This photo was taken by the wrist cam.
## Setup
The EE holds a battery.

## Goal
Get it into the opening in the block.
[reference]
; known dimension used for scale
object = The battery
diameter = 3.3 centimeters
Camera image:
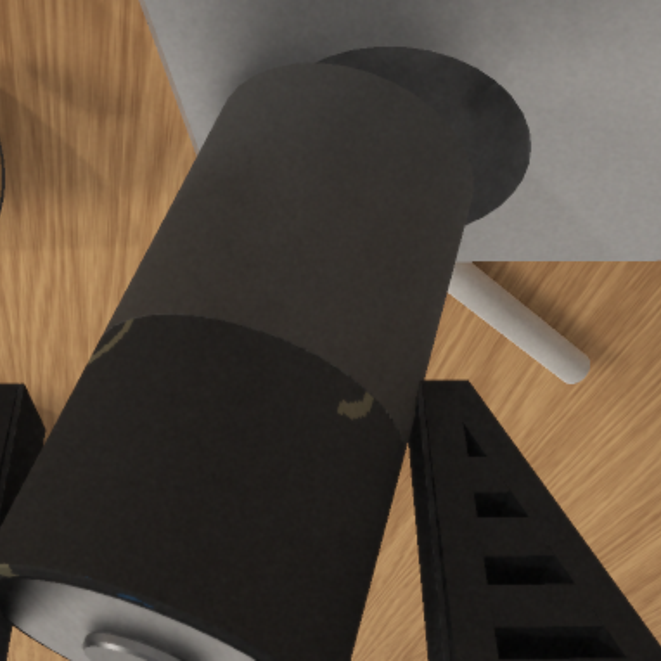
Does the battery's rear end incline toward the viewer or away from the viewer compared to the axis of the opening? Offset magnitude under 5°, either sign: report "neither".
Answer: neither
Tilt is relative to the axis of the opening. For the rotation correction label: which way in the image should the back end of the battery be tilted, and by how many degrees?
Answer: Right, 10°
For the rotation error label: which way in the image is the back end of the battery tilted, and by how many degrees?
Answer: Left, 10°
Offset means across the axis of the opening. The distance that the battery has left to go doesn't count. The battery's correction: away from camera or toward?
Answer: Toward the camera.
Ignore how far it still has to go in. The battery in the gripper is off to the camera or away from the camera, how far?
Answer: Away from the camera, 0.9 mm.
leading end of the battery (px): (341, 166)
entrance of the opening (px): (393, 151)
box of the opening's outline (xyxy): [261, 46, 530, 235]
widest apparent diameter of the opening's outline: 269 px
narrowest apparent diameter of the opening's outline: 189 px
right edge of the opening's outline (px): (527, 166)
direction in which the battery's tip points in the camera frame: [0.31, -0.74, 0.60]
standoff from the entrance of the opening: 2.7 mm
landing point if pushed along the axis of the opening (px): (343, 151)
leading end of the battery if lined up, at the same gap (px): (391, 167)
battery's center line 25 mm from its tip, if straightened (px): (317, 334)
